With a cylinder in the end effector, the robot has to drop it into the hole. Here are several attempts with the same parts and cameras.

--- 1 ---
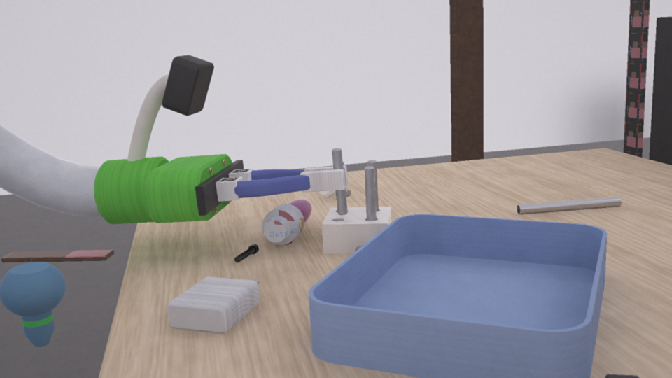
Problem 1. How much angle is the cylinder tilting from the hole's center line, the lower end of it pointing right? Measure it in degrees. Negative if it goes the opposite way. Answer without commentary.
3
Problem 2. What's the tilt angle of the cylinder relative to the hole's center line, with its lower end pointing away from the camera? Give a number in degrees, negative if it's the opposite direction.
-1
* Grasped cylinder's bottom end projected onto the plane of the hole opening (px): (343, 219)
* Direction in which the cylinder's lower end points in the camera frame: [0.10, 0.97, 0.20]

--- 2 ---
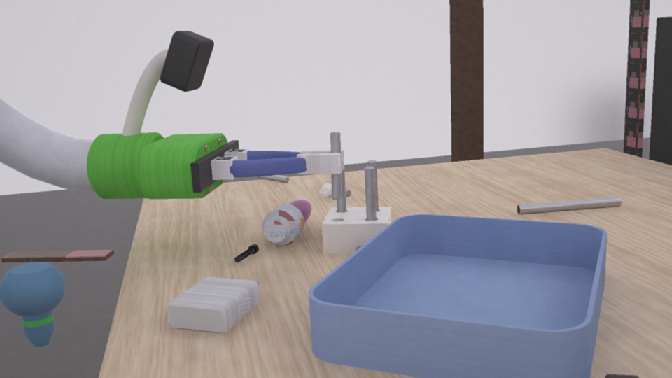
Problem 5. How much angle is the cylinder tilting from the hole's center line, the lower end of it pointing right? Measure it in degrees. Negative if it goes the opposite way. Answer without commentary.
-2
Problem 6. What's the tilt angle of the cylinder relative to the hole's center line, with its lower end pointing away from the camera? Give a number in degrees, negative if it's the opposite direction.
-8
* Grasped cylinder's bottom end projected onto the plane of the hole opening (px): (337, 220)
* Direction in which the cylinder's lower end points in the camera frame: [0.02, 1.00, 0.09]

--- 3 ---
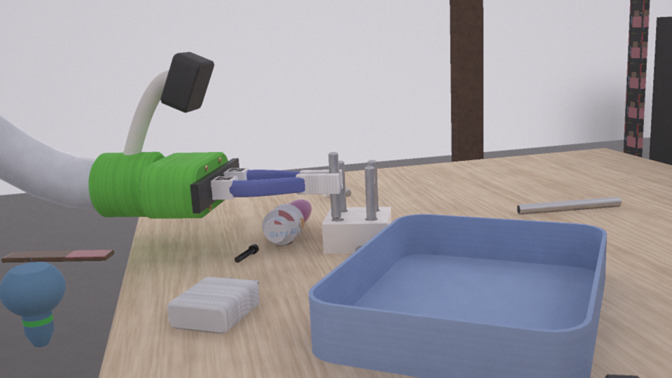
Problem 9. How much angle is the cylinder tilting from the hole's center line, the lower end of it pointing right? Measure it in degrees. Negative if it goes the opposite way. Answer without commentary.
0
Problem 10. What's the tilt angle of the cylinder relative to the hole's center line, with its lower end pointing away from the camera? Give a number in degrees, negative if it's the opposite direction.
0
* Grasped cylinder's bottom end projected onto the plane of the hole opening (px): (336, 219)
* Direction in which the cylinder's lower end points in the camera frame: [0.05, 0.97, 0.22]

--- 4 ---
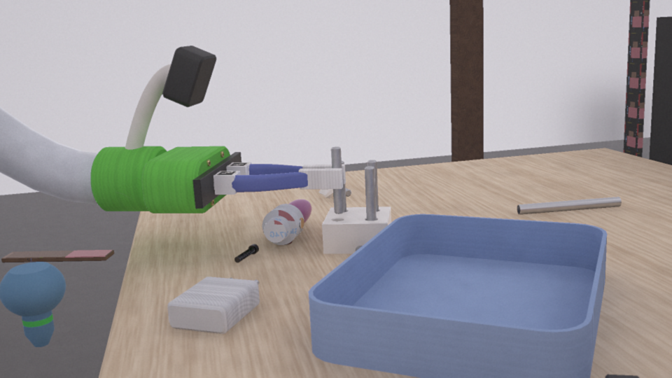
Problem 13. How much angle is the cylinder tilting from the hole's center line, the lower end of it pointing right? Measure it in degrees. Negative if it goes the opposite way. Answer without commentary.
0
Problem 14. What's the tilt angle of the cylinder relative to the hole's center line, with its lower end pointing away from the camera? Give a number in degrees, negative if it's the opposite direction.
-2
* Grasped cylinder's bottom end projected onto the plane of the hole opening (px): (339, 219)
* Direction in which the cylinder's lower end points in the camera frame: [0.05, 0.98, 0.18]

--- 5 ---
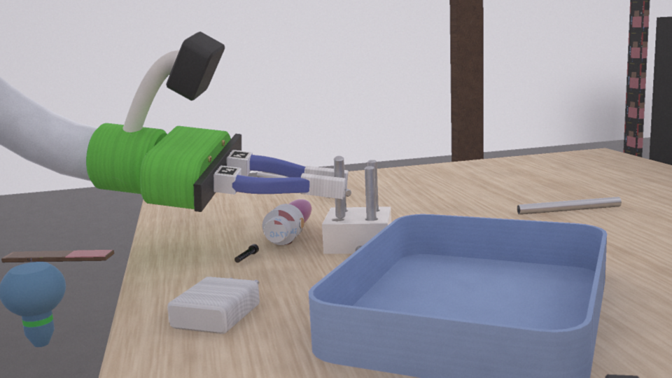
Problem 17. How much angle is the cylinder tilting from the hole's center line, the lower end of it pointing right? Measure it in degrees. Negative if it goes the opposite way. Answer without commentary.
-1
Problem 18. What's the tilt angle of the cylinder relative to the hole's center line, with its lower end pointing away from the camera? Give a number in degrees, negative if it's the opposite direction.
17
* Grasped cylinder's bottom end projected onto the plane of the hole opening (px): (340, 219)
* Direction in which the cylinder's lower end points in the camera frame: [0.03, 0.87, 0.49]

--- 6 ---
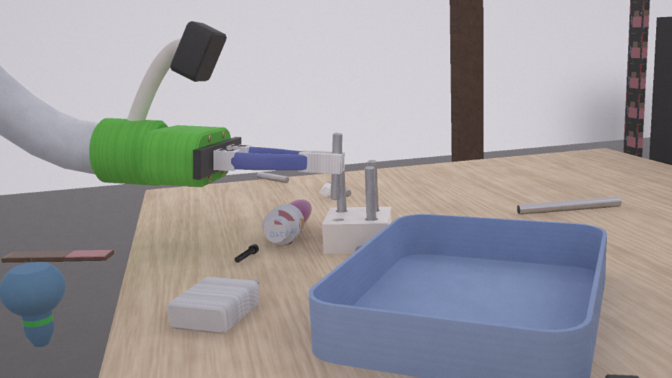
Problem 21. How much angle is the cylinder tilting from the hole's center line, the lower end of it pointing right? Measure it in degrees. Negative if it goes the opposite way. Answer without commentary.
-5
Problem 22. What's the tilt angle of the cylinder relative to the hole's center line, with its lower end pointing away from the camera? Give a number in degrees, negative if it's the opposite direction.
-3
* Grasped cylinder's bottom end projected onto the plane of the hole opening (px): (336, 218)
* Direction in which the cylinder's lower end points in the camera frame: [-0.03, 0.98, 0.17]

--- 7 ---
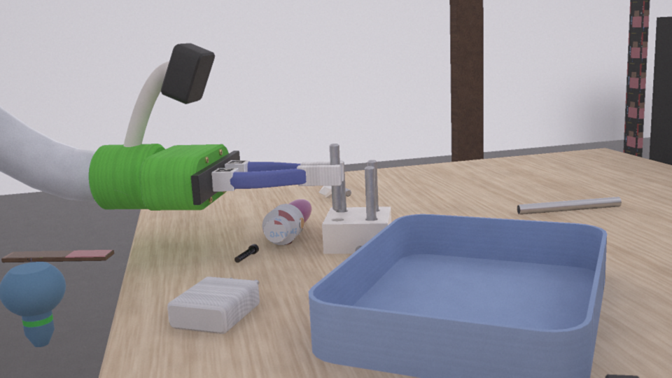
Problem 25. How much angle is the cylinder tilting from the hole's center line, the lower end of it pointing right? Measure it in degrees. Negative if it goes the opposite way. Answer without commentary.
0
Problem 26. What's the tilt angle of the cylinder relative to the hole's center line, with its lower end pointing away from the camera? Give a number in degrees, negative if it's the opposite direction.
0
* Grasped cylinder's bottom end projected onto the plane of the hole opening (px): (338, 219)
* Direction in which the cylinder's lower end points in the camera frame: [0.05, 0.97, 0.22]
